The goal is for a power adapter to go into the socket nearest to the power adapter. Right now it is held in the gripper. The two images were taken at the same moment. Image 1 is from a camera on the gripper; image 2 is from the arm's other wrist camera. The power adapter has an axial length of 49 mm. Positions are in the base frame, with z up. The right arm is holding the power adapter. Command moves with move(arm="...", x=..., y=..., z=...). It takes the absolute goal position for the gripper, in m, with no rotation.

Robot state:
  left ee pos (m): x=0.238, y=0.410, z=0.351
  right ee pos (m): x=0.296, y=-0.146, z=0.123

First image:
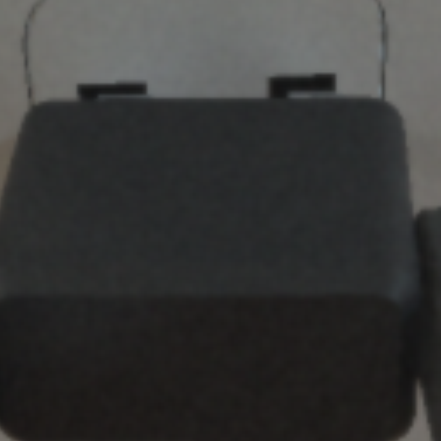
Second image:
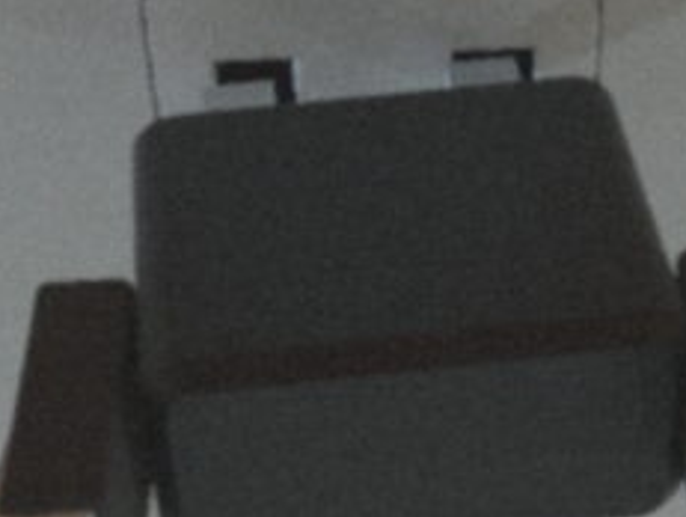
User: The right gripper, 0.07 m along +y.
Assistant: move(arm="right", x=0.296, y=-0.076, z=0.123)
